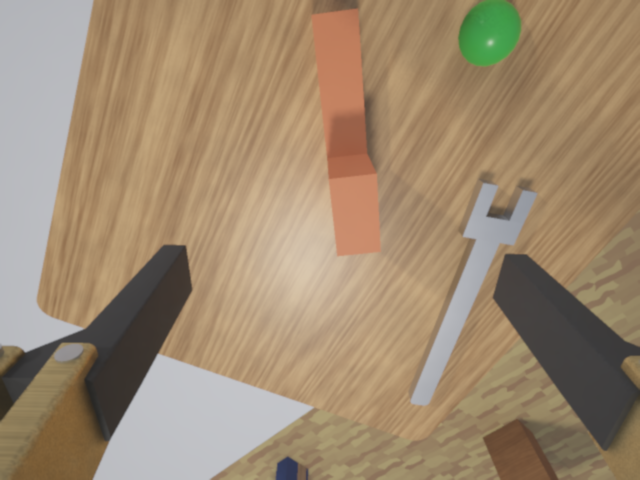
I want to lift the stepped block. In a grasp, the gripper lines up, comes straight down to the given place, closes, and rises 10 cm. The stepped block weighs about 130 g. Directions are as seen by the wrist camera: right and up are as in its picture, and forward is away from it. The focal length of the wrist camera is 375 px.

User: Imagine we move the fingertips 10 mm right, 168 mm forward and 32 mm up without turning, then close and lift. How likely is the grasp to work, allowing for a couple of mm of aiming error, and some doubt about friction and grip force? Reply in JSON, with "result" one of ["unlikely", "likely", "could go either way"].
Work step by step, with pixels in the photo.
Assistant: Open fingertips: [279, 210] and [407, 214]
Their height above the table: 20 mm
Way in: clear.
The fingers overlap it by 46 mm from their tips.
Width at the pads: 31 mm
Once gripped, the pads press on it about 5° from head-on.
Weight: about 130 g
Center of mass: [348, 169], 36 mm horizontally from the middle of where it's gripped
The pads can hold that.
Answer: {"result": "likely"}

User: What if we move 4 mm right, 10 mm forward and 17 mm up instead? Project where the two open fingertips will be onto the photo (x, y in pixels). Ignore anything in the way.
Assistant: [212, 216] and [496, 224]

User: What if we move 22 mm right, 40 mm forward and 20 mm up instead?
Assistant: [273, 214] and [504, 220]
